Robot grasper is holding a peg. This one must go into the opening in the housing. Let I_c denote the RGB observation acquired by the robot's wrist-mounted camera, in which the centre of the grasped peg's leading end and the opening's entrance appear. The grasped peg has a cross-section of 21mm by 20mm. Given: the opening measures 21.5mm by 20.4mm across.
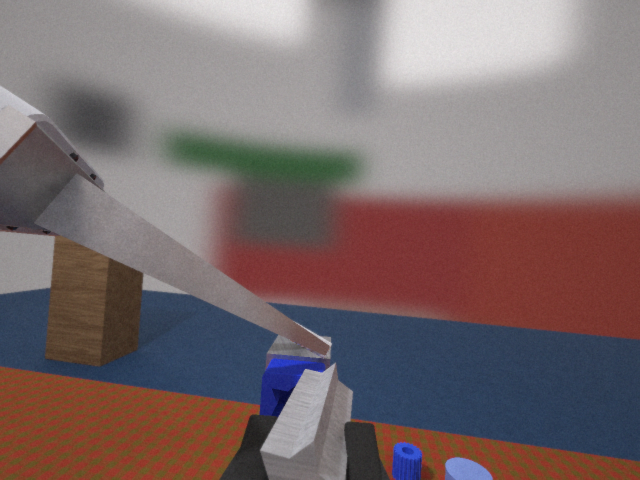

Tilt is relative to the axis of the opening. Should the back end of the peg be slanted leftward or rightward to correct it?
It should be slanted rightward.

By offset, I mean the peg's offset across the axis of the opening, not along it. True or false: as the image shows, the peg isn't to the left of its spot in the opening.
True

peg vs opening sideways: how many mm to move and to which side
12.9 mm, left

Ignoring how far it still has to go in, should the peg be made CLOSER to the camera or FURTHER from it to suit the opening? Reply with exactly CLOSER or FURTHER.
FURTHER

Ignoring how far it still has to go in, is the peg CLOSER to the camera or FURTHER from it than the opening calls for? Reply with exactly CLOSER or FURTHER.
CLOSER

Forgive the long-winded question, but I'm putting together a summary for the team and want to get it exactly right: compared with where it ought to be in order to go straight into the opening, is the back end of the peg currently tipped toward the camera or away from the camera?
Toward

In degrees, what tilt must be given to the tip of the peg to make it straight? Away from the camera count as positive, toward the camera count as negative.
-2°

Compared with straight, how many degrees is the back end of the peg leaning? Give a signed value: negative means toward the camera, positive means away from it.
-2°
